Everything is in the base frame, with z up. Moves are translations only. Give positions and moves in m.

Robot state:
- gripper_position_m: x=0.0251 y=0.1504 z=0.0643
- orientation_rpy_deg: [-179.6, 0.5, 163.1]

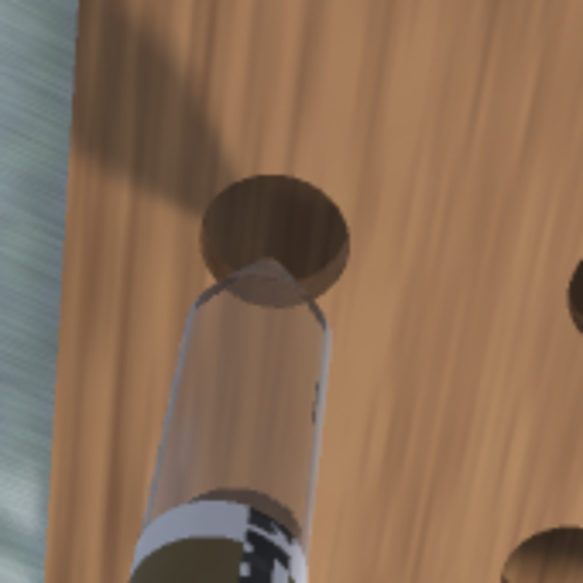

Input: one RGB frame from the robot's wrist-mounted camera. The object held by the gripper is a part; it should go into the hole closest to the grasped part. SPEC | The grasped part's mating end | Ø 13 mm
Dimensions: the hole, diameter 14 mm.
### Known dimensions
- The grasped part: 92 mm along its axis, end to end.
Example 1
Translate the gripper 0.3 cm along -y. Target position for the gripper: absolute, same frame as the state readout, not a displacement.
x=0.0251 y=0.1474 z=0.0643
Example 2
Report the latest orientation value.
[-179.6, 0.5, 163.1]
